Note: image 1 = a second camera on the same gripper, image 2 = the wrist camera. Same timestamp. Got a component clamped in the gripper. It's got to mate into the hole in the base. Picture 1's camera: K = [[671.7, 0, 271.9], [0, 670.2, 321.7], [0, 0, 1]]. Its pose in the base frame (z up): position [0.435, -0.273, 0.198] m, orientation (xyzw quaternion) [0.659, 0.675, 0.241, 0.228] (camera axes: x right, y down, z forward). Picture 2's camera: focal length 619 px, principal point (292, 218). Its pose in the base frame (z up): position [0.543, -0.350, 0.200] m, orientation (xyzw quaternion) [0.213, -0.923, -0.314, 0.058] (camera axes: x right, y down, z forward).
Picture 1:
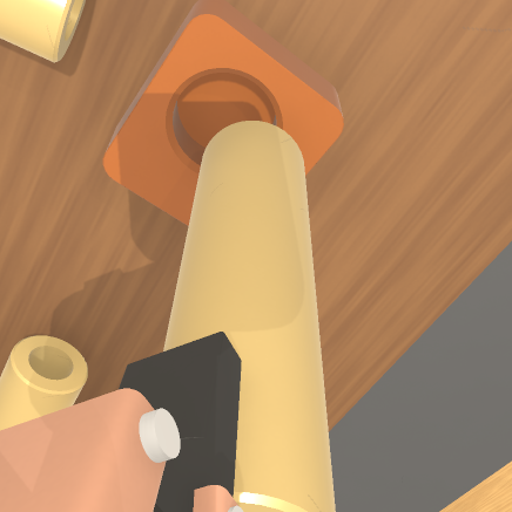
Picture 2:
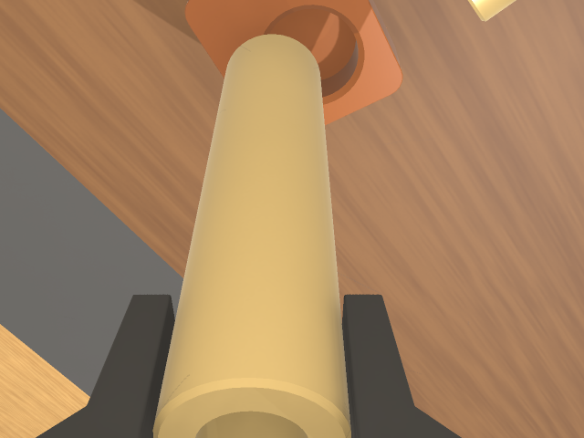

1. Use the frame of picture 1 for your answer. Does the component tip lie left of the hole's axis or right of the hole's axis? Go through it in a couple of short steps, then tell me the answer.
Leading end at (253, 170), hole at (224, 127)
Gap along the axis ≈ 8.6 mm
Pushed straight in, it lands at (253, 157)
Its miss has a component of 30.9 px right
Scale that way ≈ 3.56 px/mm
Offset = 30.9 / 3.56 = 8.7 mm
So: right
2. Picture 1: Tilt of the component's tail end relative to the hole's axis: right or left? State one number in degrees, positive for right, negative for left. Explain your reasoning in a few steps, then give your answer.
Leading end at (253, 170)
50 mm back along its center line: (247, 268)
If it were straight, that would be at (250, 273)
The difference has a component of 2.8 px left
At about 4.6 px/mm, that's 2.8 / 4.6 = 0.6 mm
Its tail end leans asin(0.6 / 50) = 1° that way, so its leading end points right
So: -1
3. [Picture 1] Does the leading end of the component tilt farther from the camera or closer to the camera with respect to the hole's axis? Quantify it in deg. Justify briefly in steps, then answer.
If it were straight, the component would be seen about 26° from end-on
It's seen about 25° from end-on
Its tail end leans 26 - 25 = 1° closer to the camera, so its leading end points farther from the camera
So: farther, 1°
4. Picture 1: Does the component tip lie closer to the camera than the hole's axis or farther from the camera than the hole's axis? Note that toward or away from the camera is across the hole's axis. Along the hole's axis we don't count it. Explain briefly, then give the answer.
Picture 1: leading end at (253, 170), hole at (224, 127)
Picture 2: leading end at (273, 80), hole at (311, 58)
Let g be the gap along the axis, d the offset away from picture 1's camera, and s the offset to the right in picture 1
s ≈ 8.7 mm
In picture 1 it looks 10.4 mm out along the axis: 0.39 g + 0.92 d - 0.05 s = 10.4
In picture 2 it looks 6.5 mm out along the axis: 0.39 g - 0.46 d + 0.8 s = 6.5
Solving: g = 8.5 mm, d = 8.2 mm
So: farther
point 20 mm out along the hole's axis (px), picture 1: (220, 158)
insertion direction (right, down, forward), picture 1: [-0.01, -0.63, 0.78]
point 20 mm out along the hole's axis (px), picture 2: (311, 86)
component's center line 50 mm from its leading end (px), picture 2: (267, 171)
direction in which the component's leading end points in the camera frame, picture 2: [0.00, -0.61, 0.80]
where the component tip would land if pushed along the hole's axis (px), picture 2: (274, 68)
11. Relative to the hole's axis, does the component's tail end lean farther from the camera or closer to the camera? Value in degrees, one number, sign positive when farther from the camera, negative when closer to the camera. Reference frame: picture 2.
0
